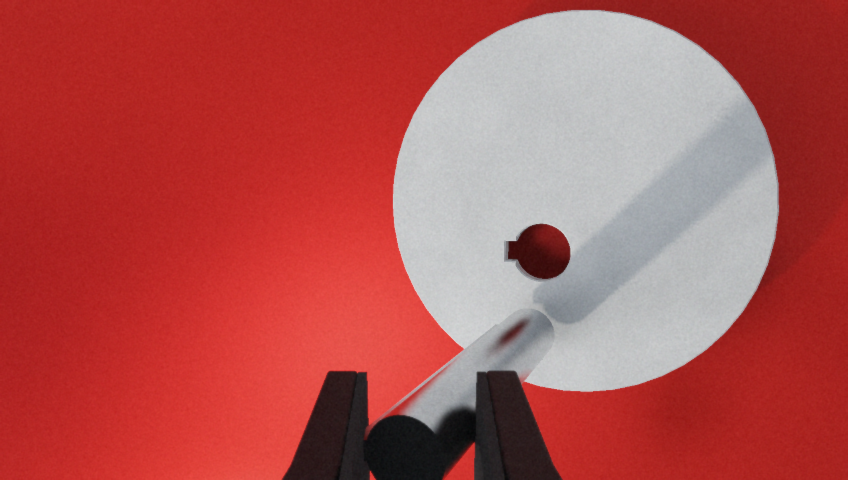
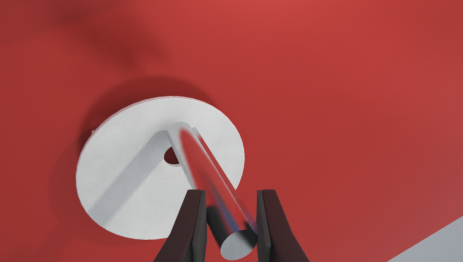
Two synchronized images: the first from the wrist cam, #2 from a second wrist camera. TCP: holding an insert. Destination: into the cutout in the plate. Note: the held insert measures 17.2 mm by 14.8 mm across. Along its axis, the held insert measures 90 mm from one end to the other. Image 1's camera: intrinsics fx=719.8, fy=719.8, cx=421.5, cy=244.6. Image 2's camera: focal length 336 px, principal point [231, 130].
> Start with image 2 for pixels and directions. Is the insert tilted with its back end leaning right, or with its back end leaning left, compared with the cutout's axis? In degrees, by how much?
Right, 1 degree
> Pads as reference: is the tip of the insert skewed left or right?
Left
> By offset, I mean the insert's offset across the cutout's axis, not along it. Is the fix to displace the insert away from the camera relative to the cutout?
Yes
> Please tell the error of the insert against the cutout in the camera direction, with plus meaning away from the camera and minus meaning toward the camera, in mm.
-20.9 mm
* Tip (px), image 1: [528, 333]
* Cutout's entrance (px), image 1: [541, 252]
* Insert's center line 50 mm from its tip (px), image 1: [476, 385]
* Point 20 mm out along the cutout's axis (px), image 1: [526, 262]
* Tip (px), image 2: [179, 132]
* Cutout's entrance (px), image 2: [177, 156]
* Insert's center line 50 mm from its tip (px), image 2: [205, 181]
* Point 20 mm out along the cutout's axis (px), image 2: [184, 173]
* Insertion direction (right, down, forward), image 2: [-0.36, -0.45, 0.82]
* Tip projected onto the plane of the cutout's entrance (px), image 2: [176, 125]
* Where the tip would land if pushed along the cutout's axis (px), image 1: [535, 326]
